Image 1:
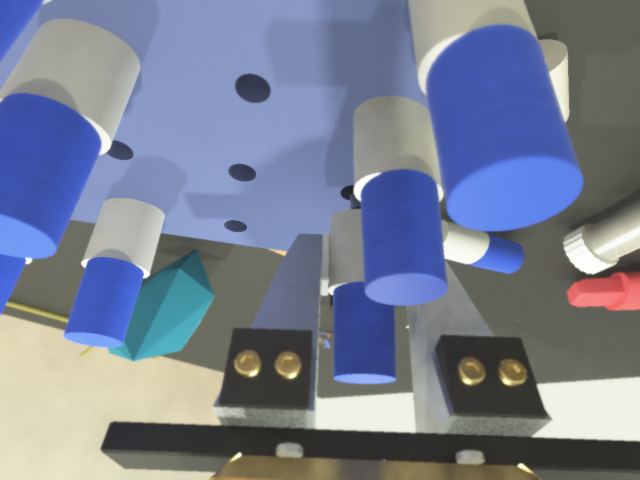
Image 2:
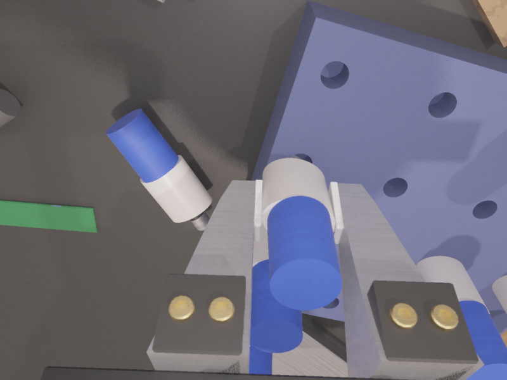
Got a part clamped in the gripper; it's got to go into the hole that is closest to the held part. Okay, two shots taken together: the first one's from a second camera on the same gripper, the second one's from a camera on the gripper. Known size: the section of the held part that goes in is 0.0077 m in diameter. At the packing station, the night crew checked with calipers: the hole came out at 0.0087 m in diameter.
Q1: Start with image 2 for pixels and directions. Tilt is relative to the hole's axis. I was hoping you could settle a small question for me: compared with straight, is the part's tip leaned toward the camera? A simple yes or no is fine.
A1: No
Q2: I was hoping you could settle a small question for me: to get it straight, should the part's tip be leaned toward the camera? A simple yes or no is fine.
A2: Yes
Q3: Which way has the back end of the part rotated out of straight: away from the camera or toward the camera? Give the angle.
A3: Toward the camera, 2.6°
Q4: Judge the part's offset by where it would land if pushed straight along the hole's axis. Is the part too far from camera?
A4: No
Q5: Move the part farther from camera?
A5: Yes
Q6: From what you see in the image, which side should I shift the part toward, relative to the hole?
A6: The right
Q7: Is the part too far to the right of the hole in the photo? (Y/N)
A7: N
